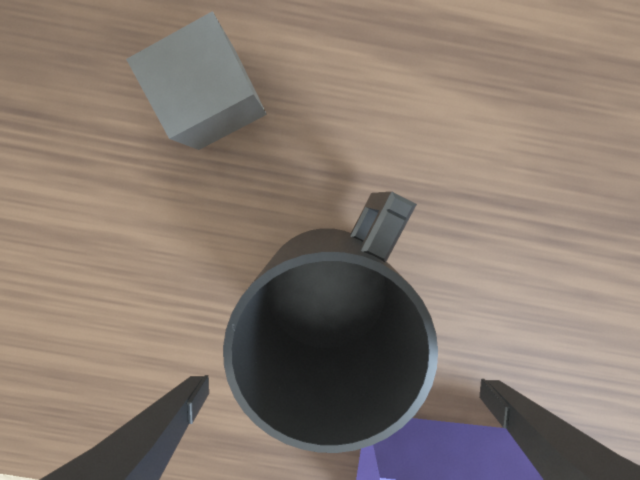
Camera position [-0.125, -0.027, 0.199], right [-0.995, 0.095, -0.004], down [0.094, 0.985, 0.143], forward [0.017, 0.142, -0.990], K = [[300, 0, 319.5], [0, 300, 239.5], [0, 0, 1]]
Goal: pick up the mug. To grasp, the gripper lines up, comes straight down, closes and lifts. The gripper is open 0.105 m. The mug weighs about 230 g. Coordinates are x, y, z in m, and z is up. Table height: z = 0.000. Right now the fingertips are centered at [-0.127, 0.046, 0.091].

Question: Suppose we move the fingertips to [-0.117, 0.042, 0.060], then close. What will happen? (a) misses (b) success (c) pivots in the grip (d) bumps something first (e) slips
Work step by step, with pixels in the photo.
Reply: Open fingertips: [210, 337] and [423, 339]
Their height above the table: 0.060 m
Way in: clear.
The fingers overlap it by 0.026 m from their tips.
Width at the pads: 0.085 m
Once gripped, the pads press on it head-on.
Weight: about 230 g
Center of mass: [332, 301], 0.011 m horizontally from the middle of where it's gripped
The pads can hold that.
Answer: b

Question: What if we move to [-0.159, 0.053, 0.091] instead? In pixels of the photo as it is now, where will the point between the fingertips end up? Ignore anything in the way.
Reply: [426, 393]

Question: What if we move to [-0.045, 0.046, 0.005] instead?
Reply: [213, 316]

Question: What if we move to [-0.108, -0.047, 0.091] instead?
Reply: [264, 143]

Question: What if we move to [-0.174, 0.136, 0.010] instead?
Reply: [412, 424]

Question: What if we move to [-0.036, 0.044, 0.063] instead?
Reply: [151, 359]

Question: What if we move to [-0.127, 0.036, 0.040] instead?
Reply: [335, 309]

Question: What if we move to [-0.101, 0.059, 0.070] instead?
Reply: [287, 385]

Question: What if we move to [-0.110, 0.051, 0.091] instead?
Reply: [302, 398]
